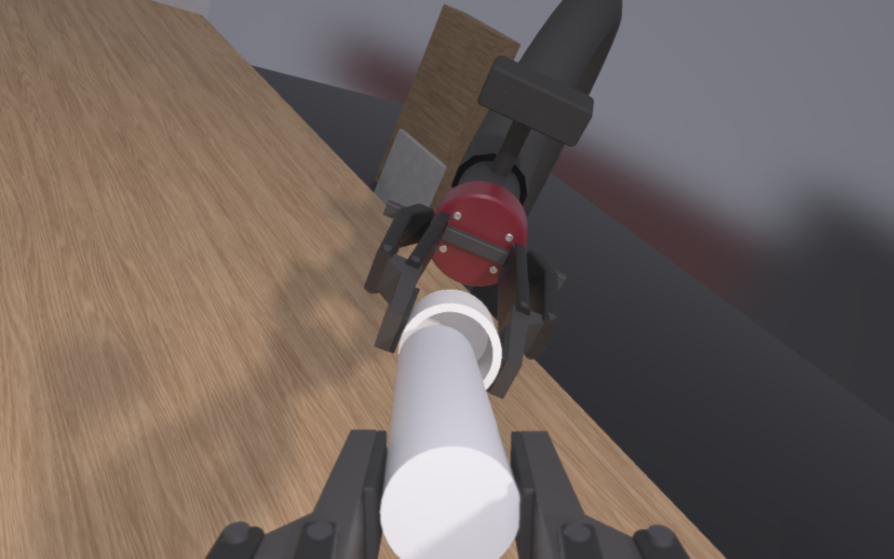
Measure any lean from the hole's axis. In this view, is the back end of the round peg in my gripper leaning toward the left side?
No
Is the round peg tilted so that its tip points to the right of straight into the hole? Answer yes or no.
no
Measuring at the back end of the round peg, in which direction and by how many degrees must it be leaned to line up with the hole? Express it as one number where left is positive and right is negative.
+3°
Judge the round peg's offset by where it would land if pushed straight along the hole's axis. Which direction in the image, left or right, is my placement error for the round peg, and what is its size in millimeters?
Left, 5 mm
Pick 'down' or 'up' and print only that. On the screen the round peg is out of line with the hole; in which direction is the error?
down
